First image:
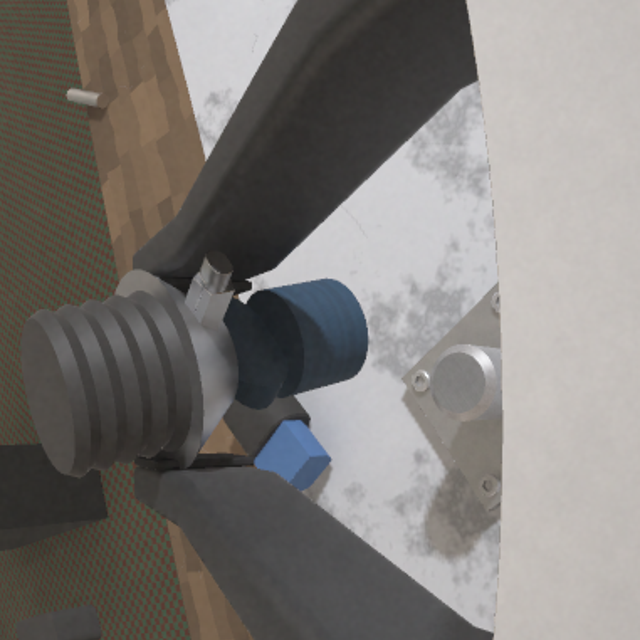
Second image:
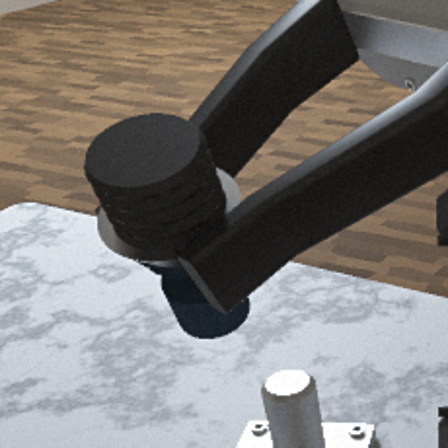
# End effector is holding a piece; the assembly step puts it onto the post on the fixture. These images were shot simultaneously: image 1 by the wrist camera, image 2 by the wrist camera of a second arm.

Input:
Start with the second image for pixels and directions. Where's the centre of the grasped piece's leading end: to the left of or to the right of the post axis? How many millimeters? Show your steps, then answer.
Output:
Leading end at [214, 311], post at [287, 381]
Gap along the axis ≈ 29.9 mm
Pushed straight on, it lands at [232, 387]
Its miss has a component of 55.0 px to the left
Scale that way ≈ 3.09 px/mm
Offset = 55.0 / 3.09 = 17.8 mm
Answer: Left, 17.8 mm
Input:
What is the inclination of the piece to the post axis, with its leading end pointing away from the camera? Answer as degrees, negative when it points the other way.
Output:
18
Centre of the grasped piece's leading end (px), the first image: [334, 329]
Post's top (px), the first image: [458, 382]
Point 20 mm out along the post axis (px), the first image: [415, 381]
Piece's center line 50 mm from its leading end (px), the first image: [122, 378]
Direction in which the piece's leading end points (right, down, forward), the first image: [0.88, -0.22, 0.42]
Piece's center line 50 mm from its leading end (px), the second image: [162, 192]
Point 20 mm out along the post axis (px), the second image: [278, 331]
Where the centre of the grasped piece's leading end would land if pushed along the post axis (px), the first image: [407, 338]
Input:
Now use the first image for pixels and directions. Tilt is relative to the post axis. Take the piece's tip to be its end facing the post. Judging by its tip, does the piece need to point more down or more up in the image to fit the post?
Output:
down
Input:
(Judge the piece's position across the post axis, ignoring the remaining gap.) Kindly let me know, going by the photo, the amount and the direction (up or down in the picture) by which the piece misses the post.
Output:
Up, 9.7 mm
